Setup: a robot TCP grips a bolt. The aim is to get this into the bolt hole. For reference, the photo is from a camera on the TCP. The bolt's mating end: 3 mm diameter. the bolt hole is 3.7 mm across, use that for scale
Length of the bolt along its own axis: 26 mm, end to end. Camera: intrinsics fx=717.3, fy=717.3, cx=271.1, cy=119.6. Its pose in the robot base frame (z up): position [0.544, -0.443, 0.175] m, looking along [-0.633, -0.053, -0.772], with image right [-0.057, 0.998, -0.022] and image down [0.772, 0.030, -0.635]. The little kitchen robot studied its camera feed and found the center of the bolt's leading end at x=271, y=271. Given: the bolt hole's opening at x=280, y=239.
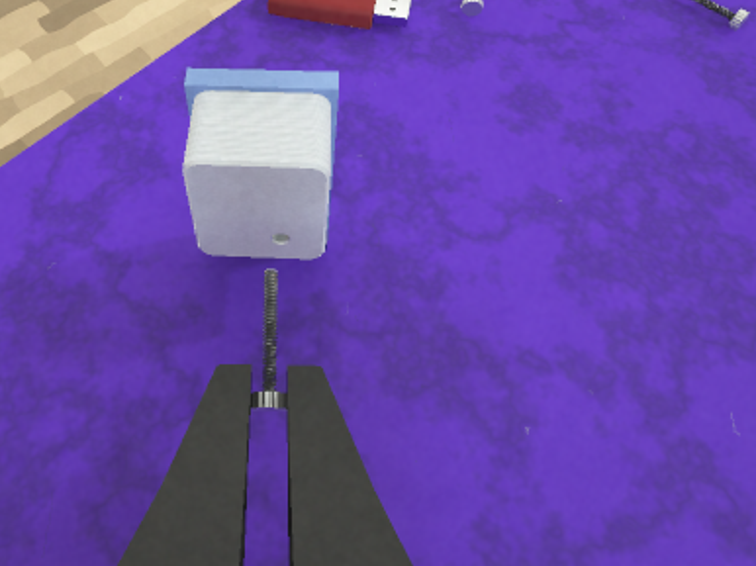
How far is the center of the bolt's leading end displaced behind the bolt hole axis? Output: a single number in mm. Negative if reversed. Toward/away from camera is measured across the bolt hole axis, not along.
-7.6
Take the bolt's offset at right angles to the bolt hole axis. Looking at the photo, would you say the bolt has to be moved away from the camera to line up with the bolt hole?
Yes
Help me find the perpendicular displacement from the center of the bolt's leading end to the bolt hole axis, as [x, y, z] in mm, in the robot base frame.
[0.0, 1.3, -7.6]
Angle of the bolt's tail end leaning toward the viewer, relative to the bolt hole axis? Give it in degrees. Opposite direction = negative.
-13
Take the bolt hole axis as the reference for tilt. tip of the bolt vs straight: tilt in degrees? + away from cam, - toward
-13°
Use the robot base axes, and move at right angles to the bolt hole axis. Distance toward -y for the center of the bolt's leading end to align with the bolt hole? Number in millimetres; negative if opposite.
-1.3
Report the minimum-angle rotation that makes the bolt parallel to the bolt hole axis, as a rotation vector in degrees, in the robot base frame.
[0, -13, -2]
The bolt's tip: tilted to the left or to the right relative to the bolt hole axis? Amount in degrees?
Left, 3°
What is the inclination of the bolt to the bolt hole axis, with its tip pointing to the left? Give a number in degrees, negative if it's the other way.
3
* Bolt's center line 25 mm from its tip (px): x=269, y=403
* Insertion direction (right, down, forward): [0.06, -0.77, 0.63]
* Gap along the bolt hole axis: 11.8 mm
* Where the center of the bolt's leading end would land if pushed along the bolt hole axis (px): x=274, y=220
